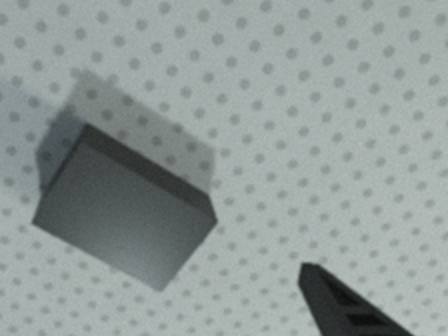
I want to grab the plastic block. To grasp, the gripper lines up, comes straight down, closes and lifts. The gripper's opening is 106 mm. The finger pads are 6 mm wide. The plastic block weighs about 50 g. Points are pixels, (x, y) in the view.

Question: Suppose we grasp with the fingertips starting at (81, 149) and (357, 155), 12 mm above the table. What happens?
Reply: A finger hits the plastic block on the way in.
